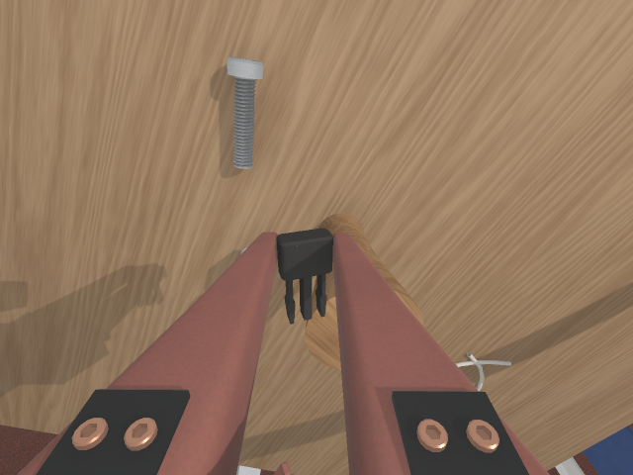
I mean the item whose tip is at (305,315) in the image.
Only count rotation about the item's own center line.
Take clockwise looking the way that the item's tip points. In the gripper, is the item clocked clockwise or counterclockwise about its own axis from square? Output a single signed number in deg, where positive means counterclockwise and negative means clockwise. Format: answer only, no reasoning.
+19
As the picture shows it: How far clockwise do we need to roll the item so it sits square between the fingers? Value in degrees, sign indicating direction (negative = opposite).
+19
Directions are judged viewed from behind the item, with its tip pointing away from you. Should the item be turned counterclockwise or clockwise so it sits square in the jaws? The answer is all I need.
Clockwise
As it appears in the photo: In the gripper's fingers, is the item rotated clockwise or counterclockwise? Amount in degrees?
Counterclockwise, 19 degrees
